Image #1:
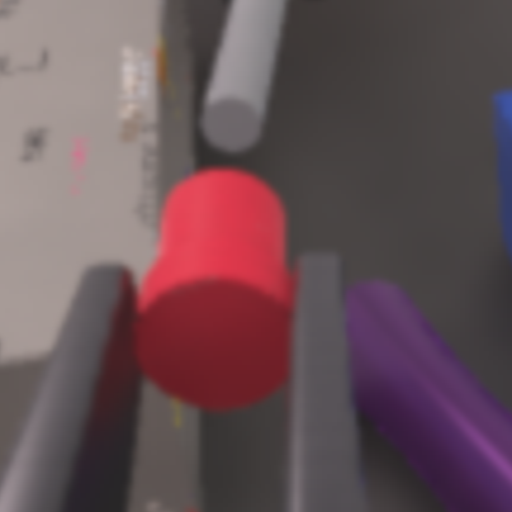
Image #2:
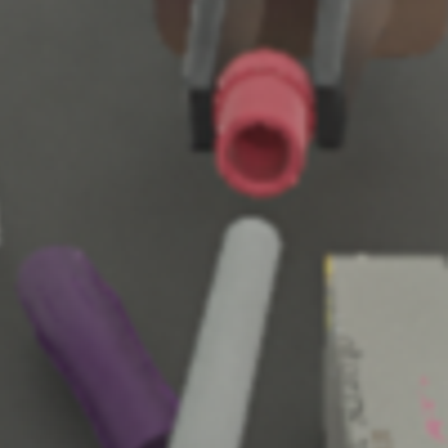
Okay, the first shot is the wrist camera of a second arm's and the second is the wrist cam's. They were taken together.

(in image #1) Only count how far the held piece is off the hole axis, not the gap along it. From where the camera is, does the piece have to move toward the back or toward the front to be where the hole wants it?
front
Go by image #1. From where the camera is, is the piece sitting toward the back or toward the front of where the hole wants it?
back
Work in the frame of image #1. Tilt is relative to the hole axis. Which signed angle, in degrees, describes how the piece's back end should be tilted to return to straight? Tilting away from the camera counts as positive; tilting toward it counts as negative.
-2.1°
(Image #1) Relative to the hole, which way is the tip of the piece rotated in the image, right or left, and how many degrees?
Left, 4.3 degrees
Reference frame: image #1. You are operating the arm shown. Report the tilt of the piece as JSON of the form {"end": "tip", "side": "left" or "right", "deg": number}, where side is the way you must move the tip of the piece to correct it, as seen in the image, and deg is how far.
{"end": "tip", "side": "right", "deg": 4.3}
